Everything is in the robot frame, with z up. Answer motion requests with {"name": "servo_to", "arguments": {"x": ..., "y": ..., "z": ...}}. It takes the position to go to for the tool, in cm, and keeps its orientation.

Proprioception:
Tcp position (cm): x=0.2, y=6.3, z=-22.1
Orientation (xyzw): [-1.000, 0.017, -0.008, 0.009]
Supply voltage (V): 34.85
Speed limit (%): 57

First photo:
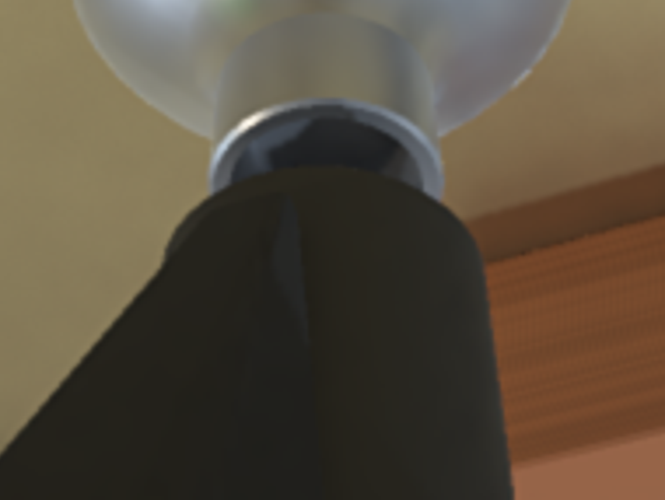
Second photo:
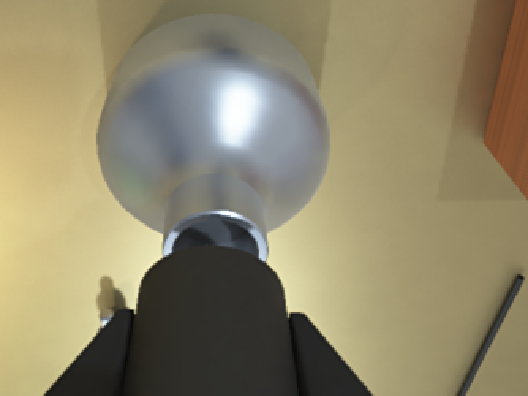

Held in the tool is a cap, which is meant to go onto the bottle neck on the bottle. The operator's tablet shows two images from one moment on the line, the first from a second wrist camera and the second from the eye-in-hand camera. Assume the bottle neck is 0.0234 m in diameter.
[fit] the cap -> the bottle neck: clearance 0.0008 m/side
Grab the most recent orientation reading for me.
[-1.000, 0.017, -0.008, 0.009]

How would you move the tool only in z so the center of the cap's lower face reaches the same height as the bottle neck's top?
{"name": "servo_to", "arguments": {"x": 0.2, "y": 6.3, "z": -23.2}}
